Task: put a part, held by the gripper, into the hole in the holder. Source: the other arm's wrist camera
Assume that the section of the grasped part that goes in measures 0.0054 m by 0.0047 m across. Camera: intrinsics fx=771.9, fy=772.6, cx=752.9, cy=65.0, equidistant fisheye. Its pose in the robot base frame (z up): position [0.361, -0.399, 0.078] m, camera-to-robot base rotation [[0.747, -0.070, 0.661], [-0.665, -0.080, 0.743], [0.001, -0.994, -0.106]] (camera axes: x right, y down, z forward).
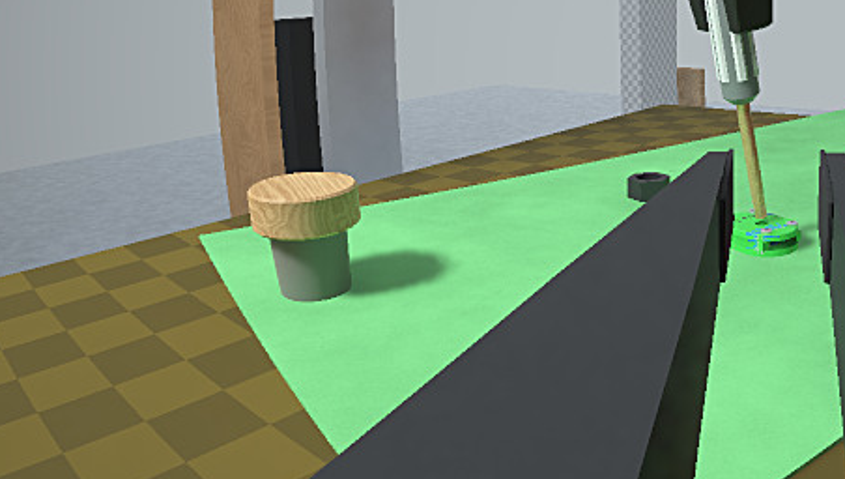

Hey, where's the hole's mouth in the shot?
(761, 223)

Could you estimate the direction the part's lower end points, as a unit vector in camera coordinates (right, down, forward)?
[0.15, 0.96, 0.22]

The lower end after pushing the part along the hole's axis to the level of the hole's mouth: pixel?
(761, 222)

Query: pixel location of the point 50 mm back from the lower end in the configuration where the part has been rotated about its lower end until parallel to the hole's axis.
(761, 95)

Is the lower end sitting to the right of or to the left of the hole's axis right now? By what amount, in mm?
left, 0.1 mm

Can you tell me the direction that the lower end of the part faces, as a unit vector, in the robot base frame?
[0.19, -0.01, -0.98]

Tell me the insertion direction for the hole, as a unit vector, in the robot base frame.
[0.00, 0.00, -1.00]

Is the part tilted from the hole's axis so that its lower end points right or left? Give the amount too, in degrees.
right, 9°

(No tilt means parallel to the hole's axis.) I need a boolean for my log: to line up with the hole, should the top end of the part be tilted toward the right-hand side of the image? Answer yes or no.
yes

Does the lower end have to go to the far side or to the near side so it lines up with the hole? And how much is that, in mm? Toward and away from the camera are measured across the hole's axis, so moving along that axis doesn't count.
Hard to tell from this view: somewhere between 4.0 mm to the near side and 7.0 mm to the far side. A closer look or another angle would help.

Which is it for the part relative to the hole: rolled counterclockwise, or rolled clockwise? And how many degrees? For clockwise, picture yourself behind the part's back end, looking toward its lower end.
Hard to tell from this view: somewhere between 17° clockwise and 49° counterclockwise. I'd look again from closer, or from another side.

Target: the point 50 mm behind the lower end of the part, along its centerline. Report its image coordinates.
(742, 100)

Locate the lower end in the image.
(761, 216)

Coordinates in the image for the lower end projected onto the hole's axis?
(761, 217)

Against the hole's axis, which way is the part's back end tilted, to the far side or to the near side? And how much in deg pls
near side, 7°

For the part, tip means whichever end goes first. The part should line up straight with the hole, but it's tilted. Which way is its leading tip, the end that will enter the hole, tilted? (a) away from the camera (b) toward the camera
a

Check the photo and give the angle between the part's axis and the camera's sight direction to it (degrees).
66°
